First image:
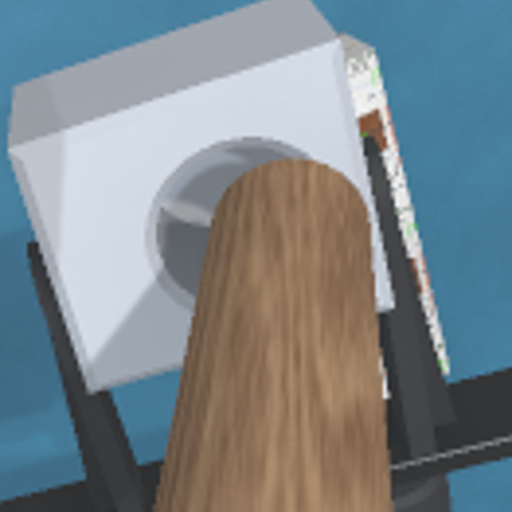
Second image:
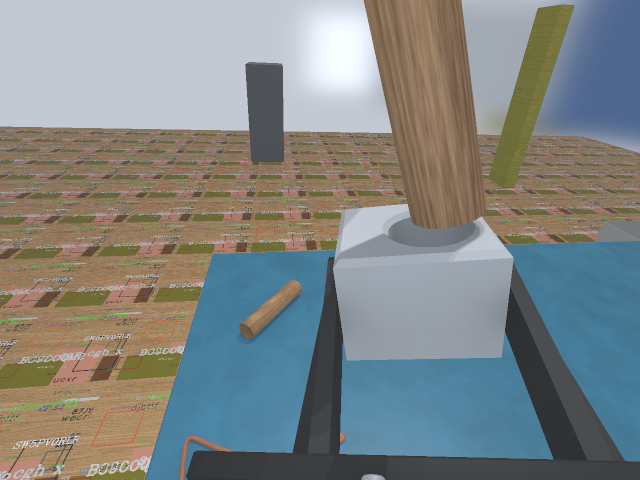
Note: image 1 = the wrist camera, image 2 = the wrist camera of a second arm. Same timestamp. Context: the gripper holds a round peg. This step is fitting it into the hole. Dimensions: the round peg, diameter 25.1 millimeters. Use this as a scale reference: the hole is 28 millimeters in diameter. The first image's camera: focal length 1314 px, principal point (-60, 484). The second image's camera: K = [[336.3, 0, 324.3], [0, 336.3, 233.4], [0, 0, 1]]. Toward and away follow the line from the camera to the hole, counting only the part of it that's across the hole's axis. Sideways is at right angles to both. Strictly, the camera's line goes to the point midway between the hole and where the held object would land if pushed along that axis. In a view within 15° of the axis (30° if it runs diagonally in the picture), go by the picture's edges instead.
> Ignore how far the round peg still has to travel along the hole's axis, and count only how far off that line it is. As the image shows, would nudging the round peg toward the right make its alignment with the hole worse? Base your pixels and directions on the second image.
Yes

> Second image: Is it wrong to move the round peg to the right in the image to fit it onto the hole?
Yes

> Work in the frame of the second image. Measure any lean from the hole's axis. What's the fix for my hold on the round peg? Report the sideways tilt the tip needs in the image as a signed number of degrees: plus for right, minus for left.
-9.4°

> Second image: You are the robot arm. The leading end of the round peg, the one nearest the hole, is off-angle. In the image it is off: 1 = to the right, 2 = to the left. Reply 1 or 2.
1

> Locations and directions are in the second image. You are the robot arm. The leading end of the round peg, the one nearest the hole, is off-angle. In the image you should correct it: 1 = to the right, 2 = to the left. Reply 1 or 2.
2
